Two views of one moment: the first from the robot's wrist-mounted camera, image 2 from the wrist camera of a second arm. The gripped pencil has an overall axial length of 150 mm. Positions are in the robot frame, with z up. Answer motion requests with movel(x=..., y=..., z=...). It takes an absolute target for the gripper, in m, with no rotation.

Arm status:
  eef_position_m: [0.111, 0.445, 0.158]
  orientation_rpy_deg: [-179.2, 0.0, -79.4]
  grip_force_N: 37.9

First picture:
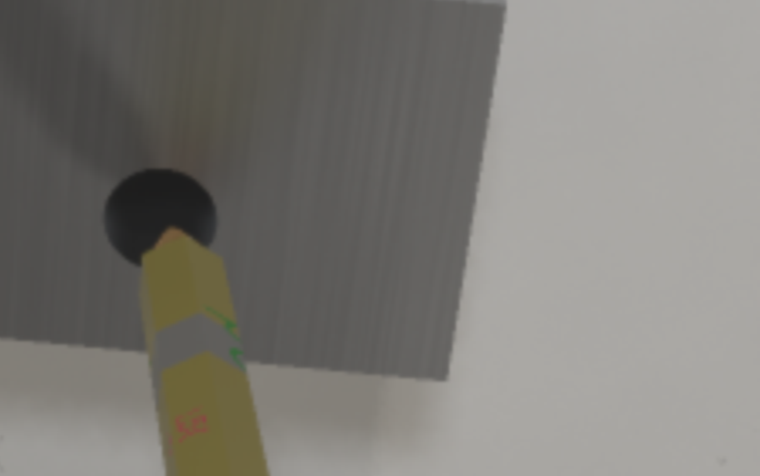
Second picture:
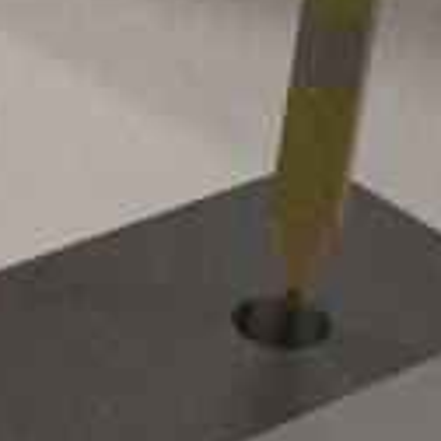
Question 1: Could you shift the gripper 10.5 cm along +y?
movel(x=0.111, y=0.550, z=0.158)

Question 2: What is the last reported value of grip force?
37.9 N
